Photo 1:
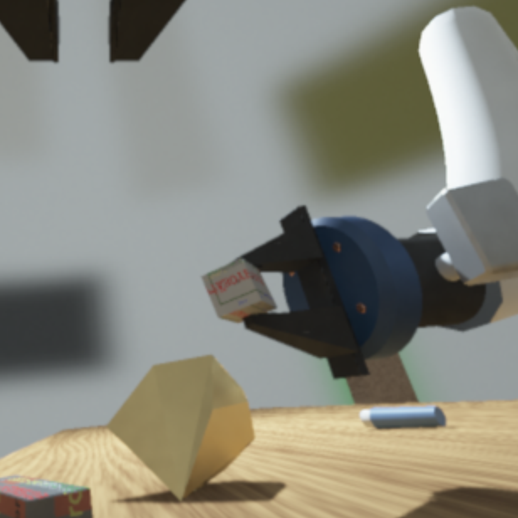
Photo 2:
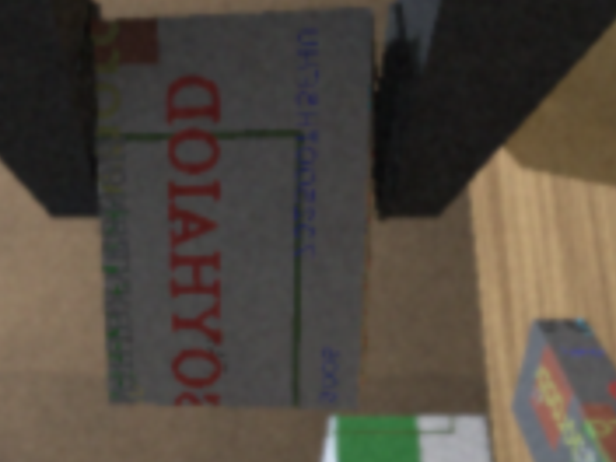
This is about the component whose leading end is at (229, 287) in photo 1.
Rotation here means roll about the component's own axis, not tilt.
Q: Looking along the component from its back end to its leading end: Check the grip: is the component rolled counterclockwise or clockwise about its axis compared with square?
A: Clockwise
